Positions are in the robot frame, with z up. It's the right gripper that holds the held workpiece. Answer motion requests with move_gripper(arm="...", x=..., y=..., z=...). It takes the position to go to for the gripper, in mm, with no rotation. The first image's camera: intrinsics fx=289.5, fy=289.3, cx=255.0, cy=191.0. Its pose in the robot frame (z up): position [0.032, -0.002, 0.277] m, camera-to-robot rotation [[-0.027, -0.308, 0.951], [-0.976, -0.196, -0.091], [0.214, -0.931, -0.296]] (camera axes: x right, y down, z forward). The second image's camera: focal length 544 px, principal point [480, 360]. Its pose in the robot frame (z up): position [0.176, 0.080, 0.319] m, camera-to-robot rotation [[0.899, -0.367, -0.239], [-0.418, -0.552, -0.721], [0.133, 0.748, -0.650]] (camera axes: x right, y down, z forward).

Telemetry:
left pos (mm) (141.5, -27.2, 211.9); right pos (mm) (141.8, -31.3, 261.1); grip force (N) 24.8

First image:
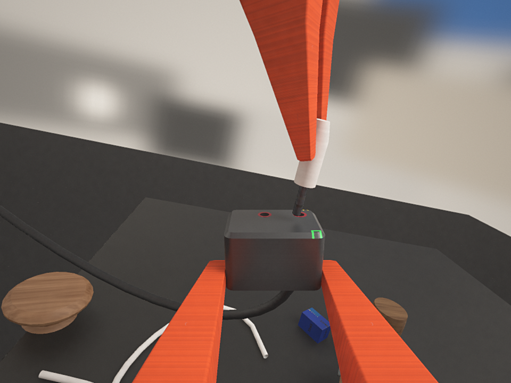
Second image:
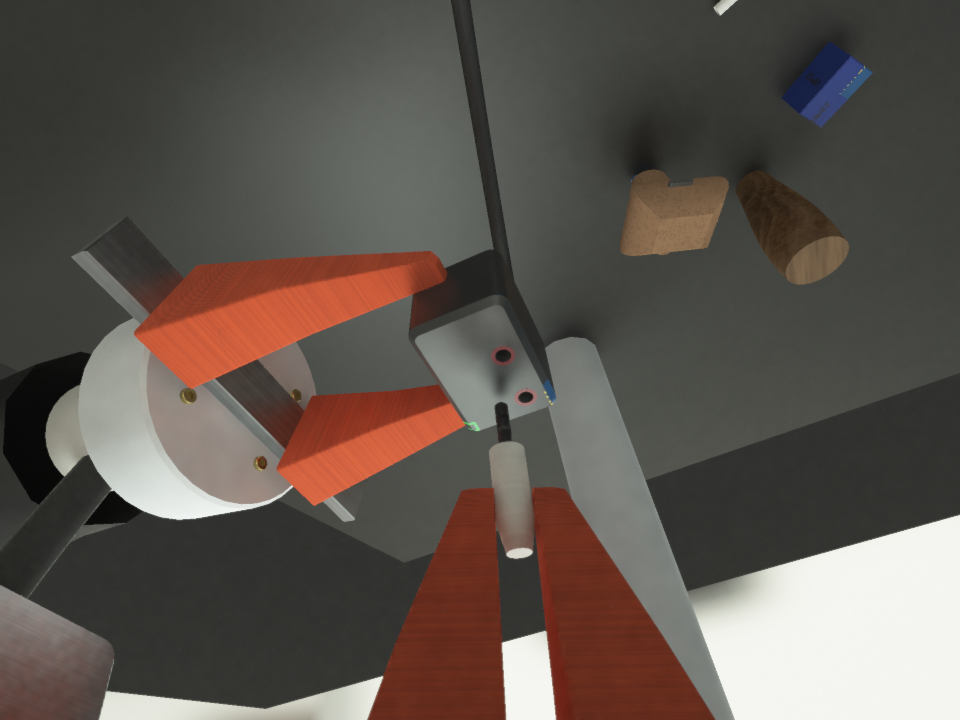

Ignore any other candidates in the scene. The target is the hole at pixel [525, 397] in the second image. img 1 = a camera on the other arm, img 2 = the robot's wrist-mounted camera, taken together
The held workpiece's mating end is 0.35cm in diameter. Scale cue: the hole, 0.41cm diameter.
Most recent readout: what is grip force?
24.8 N
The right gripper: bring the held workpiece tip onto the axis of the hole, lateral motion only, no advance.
move_gripper(arm="right", x=148.0, y=-34.1, z=261.7)
